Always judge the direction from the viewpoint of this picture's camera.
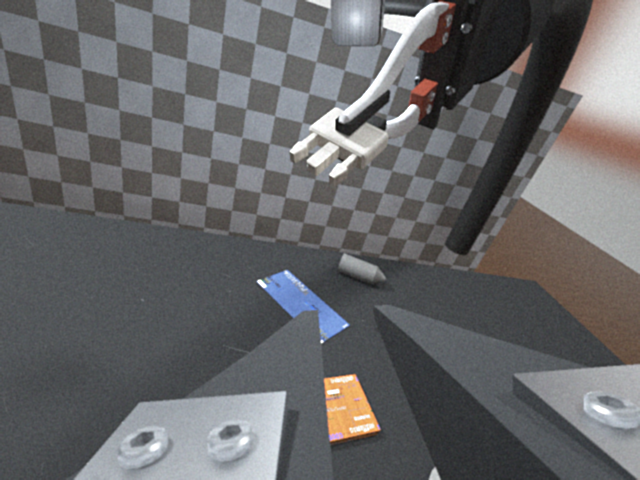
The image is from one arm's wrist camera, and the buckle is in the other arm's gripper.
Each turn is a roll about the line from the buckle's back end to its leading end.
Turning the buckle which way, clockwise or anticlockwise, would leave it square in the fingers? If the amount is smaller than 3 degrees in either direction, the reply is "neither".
anticlockwise
